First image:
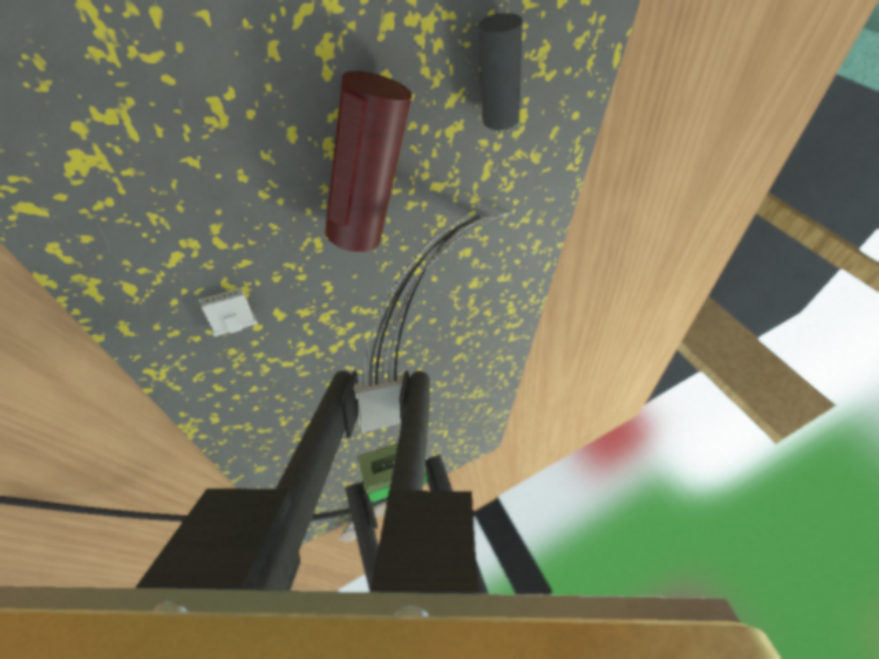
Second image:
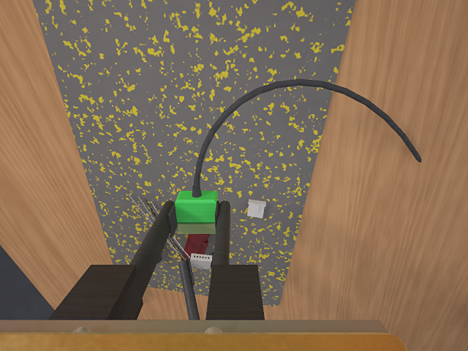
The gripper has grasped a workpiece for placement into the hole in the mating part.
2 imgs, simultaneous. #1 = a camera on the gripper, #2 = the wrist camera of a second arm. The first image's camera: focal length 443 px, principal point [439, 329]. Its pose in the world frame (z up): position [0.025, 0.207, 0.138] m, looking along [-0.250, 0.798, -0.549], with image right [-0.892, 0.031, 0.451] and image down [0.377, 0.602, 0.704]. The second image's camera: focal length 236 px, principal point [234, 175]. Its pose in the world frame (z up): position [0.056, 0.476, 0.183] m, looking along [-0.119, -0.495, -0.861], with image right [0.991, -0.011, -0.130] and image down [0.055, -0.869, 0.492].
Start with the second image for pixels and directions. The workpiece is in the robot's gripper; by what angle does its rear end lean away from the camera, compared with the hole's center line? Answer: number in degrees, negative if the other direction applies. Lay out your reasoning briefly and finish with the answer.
Leading end at [201, 257]
10 mm back along its center line: [200, 262]
If it were straight, that would be at [202, 267]
The difference has a component of 4.5 px further from the camera
At about 1.02 px/mm, that's 4.5 / 1.02 = 4.4 mm
Its rear end leans asin(4.4 / 10) = 26° that way, so its leading end points nearer to the camera
So: 26
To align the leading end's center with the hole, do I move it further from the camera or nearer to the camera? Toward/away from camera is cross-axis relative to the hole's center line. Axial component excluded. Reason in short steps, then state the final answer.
The second image: leading end at [201, 257], hole at [199, 227]
The first image: leading end at [382, 423], hole at [390, 461]
Let g be the gap along the axis, d the offset away from the second image's camera, and s the offset to the right in the second image
s ≈ 0.0 mm
In the second image it looks 20.5 mm out along the axis: 0.8 g - 0.6 d = 20.5
In the first image it looks 12.6 mm out along the axis: 0.29 g + 0.94 d + 0.17 s = 12.6
Solving: g = 29.0 mm, d = 4.5 mm
So: Nearer
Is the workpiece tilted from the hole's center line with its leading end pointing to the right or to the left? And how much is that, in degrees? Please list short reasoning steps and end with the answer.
Leading end at [201, 257]
10 mm back along its center line: [200, 262]
If it were straight, that would be at [202, 267]
The difference has a component of 1.2 px to the left
At about 1.38 px/mm, that's 1.2 / 1.38 = 0.9 mm
Its rear end leans asin(0.9 / 10) = 5° that way, so its leading end points to the right
So: Right, 5°
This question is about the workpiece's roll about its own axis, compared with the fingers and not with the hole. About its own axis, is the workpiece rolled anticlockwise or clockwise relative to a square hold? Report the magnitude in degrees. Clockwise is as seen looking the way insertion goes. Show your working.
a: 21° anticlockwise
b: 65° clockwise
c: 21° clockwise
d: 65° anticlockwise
Across its leading end, its midline runs from [191, 256] to [212, 258]
Square in the fingers, that would run from [191, 260] to [211, 254]
So it's rolled about 21° anticlockwise
So: a
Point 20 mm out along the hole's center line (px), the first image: [386, 445]
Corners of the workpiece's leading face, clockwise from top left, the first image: [358, 424], [402, 414], [405, 422], [361, 433]
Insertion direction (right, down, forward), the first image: [-0.01, 0.54, 0.84]
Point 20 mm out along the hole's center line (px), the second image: [201, 251]
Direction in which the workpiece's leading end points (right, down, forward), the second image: [0.16, -0.64, -0.75]
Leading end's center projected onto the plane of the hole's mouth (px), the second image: [199, 223]
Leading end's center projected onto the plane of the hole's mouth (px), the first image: [389, 450]
